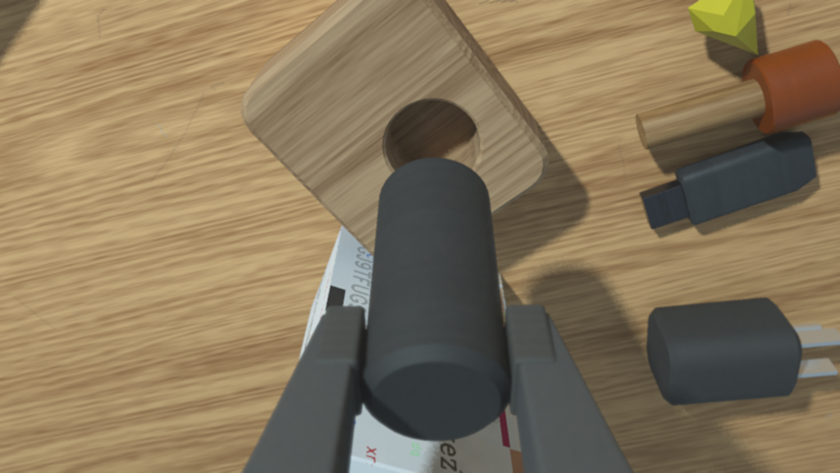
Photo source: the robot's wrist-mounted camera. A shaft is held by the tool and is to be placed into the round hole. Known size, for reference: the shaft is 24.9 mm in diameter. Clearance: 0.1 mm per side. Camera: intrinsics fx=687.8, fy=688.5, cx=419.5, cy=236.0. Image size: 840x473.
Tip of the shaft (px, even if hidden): (434, 199)
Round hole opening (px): (432, 147)
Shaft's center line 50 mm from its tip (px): (435, 374)
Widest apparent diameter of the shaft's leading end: 93 px
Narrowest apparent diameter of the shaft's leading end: 75 px
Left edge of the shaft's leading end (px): (387, 200)
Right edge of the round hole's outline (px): (480, 145)
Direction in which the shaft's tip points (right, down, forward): [0.01, -0.64, 0.77]
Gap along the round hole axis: 30 mm
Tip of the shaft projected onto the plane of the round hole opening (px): (432, 146)

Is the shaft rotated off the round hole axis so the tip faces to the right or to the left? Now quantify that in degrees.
Right, 1 deg

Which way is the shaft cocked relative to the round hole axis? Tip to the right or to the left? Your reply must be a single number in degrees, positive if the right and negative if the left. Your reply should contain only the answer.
+1

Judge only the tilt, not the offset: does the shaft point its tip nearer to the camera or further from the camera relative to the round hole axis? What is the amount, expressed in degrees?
Nearer, 9 deg
